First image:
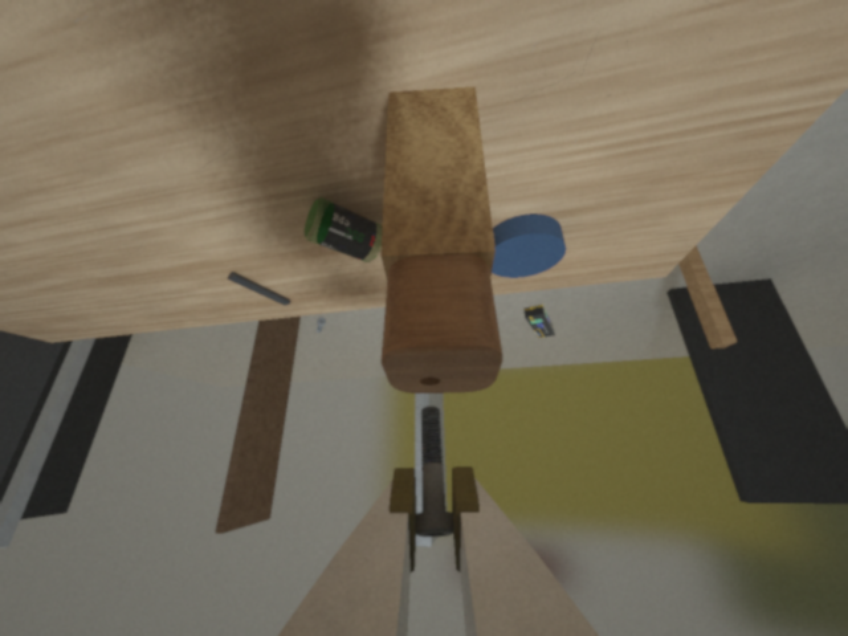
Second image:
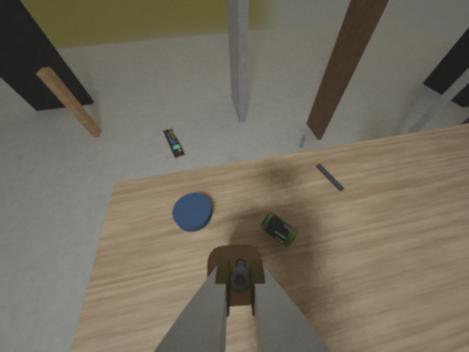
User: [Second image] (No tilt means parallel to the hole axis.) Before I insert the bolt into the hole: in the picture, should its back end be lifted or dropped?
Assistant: Lifted
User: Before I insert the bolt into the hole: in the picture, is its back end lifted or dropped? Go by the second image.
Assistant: Dropped
